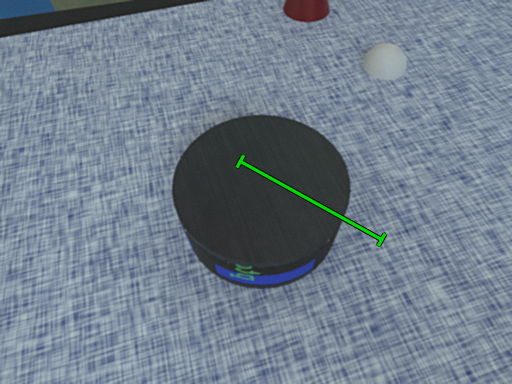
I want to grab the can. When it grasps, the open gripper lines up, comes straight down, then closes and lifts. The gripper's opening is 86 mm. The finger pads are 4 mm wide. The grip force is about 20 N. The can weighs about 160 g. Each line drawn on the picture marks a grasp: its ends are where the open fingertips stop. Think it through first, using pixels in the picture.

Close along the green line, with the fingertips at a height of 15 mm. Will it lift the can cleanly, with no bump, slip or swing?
Open fingertips: [240, 161] and [381, 239]
Way in: a finger hits the can at [235, 139].
Answer: No
